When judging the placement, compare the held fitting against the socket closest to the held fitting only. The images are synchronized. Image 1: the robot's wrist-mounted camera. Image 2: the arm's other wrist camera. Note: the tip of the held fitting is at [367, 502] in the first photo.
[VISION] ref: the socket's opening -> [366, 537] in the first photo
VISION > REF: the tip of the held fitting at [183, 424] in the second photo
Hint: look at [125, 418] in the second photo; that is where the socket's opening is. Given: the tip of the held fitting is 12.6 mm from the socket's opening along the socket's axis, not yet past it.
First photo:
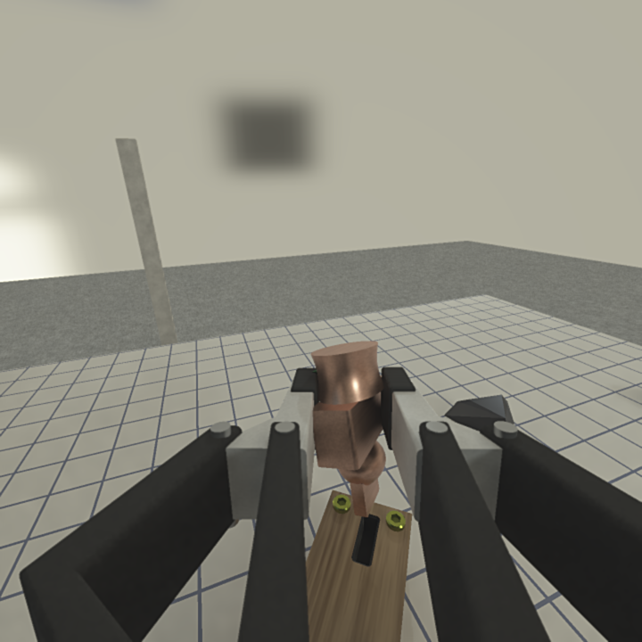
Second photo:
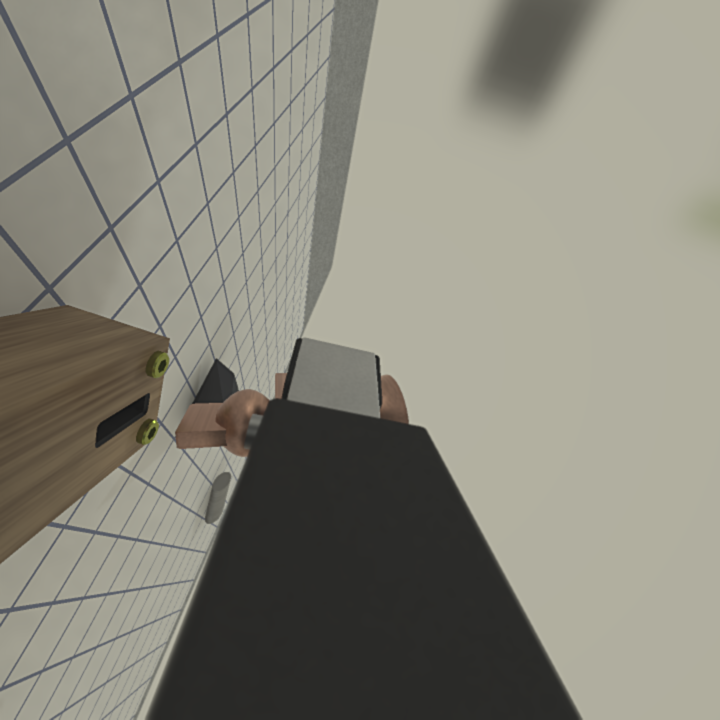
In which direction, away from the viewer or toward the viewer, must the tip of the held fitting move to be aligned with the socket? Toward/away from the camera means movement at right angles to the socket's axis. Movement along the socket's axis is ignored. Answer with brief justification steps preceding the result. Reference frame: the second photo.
The second photo: leading end at [183, 424], socket at [125, 418]
The first photo: leading end at [367, 502], socket at [366, 537]
Let g be the gap along the axis, d the offset away from the second photo's camera, and s the offset downward in the second photo
s ≈ -2.7 mm
In the second photo it looks 12.3 mm out along the axis: 0.89 g + 0.45 d + 0.01 s = 12.3
In the first photo it looks -0.1 mm across the axis (right is positive): 0.72 d + 0.69 s = -0.1
Solving: g = 12.6 mm, d = 2.4 mm
So: Toward
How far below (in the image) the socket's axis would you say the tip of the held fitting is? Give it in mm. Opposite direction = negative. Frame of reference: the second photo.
-2.7
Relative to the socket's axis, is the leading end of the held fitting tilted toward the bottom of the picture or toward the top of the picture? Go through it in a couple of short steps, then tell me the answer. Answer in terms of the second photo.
Leading end at [183, 424]
50 mm back along its center line: [376, 415]
If it were straight, that would be at [373, 486]
The difference has a component of 69.3 px toward the top of the picture
At about 3.84 px/mm, that's 69.3 / 3.84 = 18.0 mm
Its tail end leans asin(18.0 / 50) = 21° that way, so its leading end points toward the bottom of the picture
So: Down
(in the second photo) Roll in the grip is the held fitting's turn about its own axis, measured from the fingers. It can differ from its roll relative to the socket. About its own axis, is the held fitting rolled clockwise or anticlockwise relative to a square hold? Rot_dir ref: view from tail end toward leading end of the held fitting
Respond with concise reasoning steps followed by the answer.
Across its leading end, its midline runs from [183, 417] to [184, 432]
Square in the fingers, that would run from [182, 419] to [185, 430]
So it's rolled about 22° clockwise
So: Clockwise
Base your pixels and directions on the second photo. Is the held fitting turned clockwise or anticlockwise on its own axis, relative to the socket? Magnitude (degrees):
Clockwise, 3 degrees
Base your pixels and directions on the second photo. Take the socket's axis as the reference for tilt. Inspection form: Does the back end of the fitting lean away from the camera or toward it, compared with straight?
The back end leans 5° away from the camera.
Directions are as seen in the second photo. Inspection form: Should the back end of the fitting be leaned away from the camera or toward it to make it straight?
The back end should be leaned 5° toward the camera.
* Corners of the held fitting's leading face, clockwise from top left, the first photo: [367, 489], [379, 490], [367, 517], [355, 515]
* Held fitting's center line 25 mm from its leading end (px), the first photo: [357, 430]
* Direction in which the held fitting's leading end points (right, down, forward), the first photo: [0.15, 0.99, 0.01]
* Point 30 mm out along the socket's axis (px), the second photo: [244, 456]
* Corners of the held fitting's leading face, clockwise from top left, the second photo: [190, 404], [191, 419], [176, 448], [174, 431]
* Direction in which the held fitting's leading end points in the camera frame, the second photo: [-0.98, 0.01, -0.22]
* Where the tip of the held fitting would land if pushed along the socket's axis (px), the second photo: [135, 409]
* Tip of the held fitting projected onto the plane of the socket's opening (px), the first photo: [366, 527]
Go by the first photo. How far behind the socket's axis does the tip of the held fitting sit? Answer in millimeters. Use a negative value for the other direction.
3.6
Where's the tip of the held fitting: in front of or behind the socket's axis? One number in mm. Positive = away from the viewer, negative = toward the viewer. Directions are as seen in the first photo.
3.6
